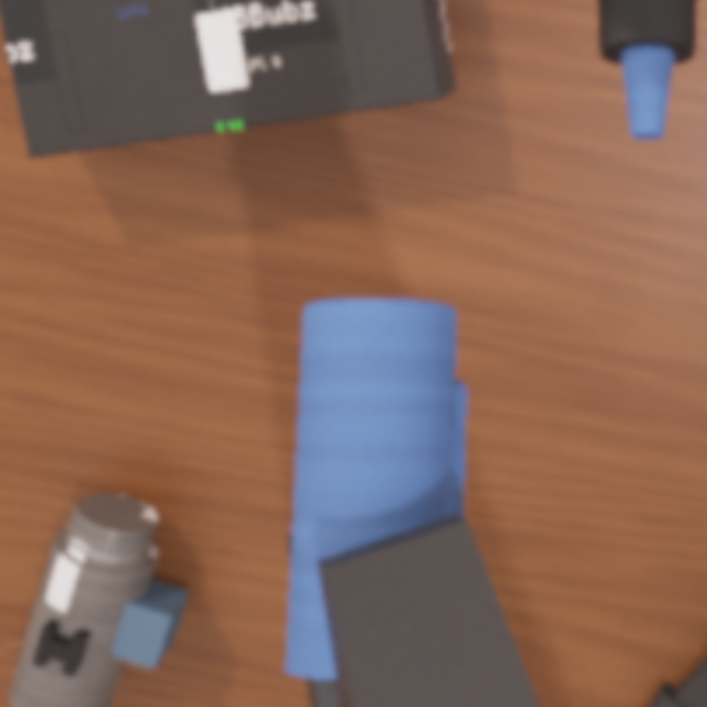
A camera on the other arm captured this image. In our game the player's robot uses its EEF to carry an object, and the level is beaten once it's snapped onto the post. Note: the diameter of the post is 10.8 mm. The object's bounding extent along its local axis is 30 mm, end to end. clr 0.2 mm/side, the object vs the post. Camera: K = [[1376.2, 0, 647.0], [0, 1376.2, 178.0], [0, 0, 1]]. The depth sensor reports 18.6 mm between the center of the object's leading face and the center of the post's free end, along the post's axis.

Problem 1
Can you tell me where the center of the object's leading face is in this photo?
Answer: (381, 306)
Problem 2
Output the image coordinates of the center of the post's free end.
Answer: (647, 136)
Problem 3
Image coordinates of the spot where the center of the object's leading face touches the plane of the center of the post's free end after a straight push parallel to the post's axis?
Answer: (389, 102)
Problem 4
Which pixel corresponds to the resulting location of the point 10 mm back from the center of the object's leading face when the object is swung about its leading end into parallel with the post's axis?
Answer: (376, 421)
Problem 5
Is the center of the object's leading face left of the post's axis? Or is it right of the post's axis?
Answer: Left
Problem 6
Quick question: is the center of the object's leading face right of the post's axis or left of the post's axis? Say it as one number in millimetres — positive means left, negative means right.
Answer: 24.6
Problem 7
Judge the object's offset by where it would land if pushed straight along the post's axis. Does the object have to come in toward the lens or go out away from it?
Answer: out
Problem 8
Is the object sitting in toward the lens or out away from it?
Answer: in
